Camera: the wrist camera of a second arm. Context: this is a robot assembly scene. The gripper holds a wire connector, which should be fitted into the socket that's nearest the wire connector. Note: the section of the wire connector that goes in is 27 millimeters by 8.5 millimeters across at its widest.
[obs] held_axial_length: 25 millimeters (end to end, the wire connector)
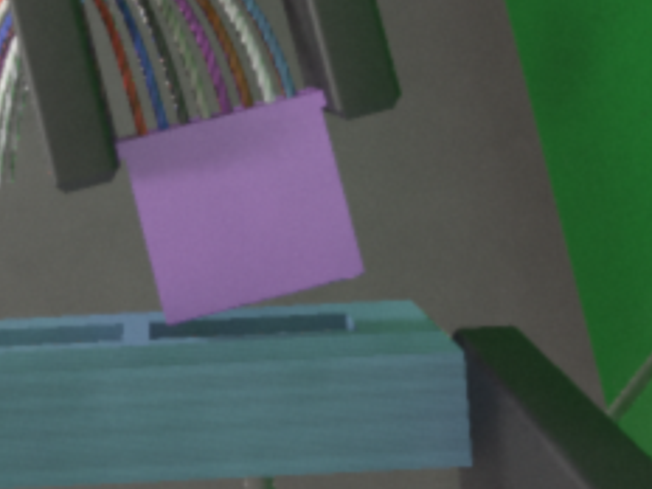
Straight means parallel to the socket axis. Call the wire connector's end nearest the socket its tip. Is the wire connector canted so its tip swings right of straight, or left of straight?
Right
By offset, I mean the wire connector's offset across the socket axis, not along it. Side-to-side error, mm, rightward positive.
1.9 mm
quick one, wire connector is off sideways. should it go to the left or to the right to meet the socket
to the left
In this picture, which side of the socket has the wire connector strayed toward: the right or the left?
It has strayed toward the right.
